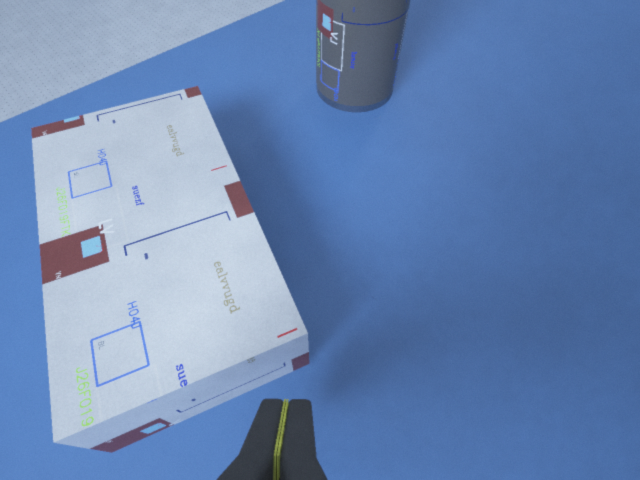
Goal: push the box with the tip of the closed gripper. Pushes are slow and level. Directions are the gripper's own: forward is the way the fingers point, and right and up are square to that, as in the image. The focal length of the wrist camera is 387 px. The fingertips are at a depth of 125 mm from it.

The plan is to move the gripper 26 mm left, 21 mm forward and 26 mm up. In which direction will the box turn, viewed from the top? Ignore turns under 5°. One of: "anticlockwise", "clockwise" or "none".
none

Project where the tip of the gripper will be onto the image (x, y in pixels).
(222, 332)

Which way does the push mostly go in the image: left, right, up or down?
up
